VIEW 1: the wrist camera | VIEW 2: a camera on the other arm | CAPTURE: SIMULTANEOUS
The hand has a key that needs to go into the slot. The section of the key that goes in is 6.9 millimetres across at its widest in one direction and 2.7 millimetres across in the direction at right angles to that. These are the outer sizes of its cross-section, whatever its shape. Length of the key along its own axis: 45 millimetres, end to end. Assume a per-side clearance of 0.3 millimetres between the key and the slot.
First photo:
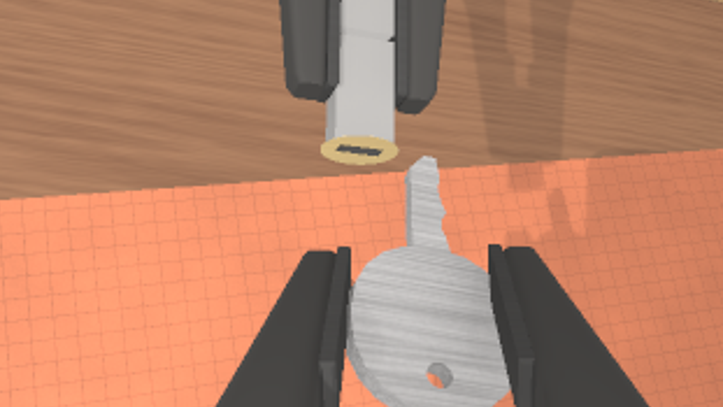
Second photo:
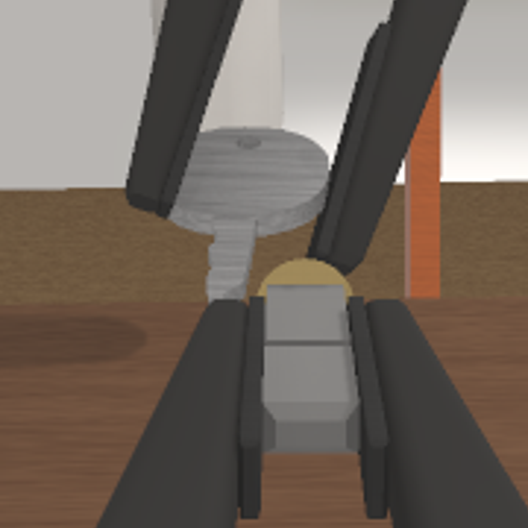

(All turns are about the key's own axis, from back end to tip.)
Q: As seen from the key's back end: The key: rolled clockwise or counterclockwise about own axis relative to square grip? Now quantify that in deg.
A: 20 deg clockwise
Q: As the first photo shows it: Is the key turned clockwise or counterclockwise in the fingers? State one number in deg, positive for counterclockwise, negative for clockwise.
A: -20
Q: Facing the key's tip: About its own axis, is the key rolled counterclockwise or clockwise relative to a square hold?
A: Counterclockwise
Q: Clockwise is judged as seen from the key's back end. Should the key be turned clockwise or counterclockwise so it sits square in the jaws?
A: Counterclockwise
